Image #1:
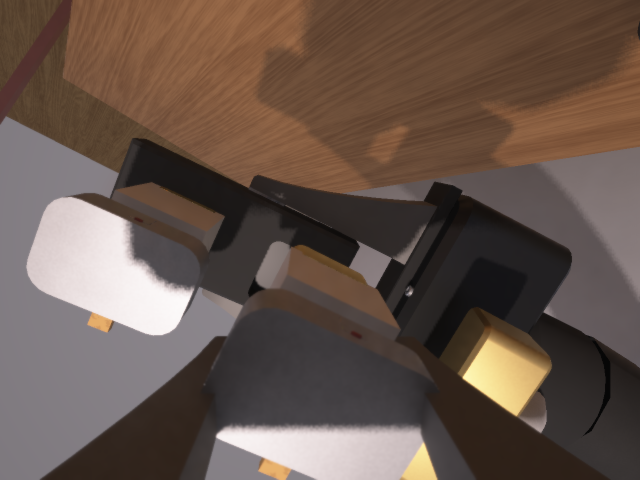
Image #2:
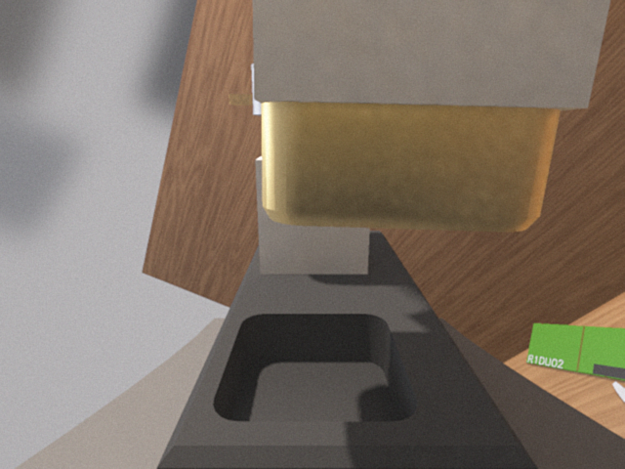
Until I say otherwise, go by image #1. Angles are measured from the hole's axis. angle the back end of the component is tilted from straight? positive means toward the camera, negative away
+2°
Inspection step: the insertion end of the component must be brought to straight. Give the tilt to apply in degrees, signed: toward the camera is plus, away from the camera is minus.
2°
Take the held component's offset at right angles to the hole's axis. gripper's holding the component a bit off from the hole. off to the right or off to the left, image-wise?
to the right
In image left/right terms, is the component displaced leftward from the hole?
No
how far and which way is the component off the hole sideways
9 mm right
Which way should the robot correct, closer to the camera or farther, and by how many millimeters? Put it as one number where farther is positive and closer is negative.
+6 mm
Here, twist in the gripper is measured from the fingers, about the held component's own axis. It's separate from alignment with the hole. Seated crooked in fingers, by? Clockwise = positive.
+26°
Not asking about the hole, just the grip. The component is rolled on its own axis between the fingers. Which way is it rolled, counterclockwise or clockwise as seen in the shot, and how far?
Clockwise, 26°
